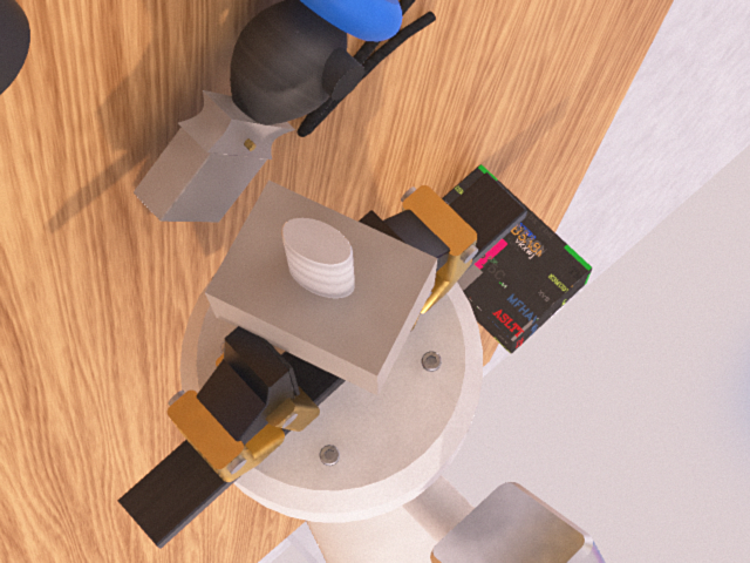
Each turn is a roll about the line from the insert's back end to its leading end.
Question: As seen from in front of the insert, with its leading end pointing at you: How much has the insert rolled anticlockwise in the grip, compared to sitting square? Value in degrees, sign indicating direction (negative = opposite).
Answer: 20.4
